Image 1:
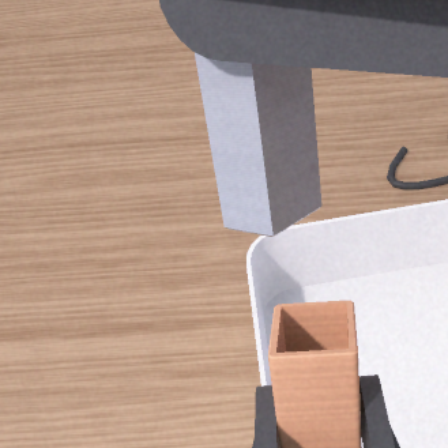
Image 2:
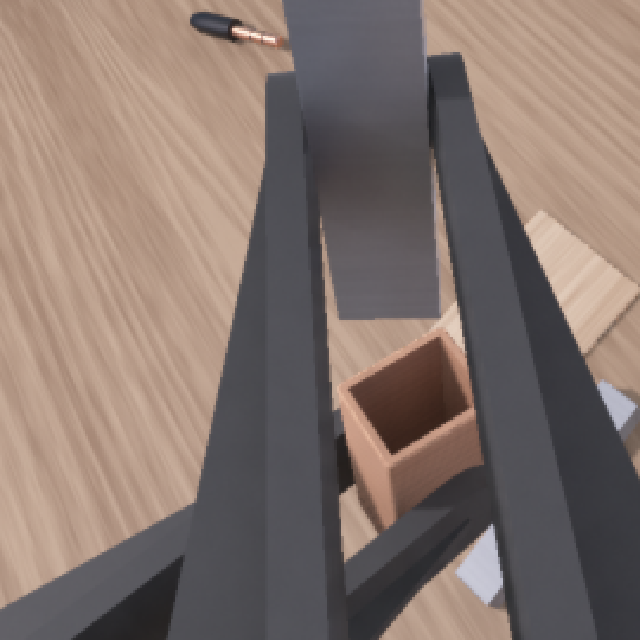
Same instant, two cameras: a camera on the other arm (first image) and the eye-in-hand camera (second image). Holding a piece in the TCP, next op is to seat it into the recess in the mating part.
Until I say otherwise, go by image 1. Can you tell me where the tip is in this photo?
(274, 218)

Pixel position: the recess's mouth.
(313, 326)

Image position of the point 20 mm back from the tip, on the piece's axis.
(259, 98)

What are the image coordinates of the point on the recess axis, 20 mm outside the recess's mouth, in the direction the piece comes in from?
(305, 230)

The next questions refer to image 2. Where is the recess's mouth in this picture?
(416, 393)

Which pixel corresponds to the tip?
(390, 290)

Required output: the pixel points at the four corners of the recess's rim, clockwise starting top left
(347, 388), (439, 335), (487, 397), (391, 456)

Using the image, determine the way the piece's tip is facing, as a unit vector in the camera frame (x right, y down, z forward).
[0.09, 0.72, 0.69]

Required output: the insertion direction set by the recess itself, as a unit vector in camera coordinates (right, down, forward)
[0.09, 0.71, 0.70]

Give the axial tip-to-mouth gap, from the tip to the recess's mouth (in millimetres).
22 mm

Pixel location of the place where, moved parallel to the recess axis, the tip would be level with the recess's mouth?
(399, 368)

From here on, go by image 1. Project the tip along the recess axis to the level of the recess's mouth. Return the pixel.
(286, 327)

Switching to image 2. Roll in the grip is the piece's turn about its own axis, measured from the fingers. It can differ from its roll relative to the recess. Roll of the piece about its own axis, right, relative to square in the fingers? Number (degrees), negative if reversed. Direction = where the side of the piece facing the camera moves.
-6.6

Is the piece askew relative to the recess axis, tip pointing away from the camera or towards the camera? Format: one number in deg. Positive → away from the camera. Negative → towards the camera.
-0.6

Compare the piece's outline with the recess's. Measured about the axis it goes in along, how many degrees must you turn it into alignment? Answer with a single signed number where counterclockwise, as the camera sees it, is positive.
+32.9 degrees

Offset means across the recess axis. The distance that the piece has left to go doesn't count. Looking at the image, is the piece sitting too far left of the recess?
Yes

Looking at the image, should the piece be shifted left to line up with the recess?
No

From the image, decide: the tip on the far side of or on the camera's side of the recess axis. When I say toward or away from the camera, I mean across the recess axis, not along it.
Far side

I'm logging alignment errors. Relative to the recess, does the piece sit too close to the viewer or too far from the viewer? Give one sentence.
It sits too far from the viewer.
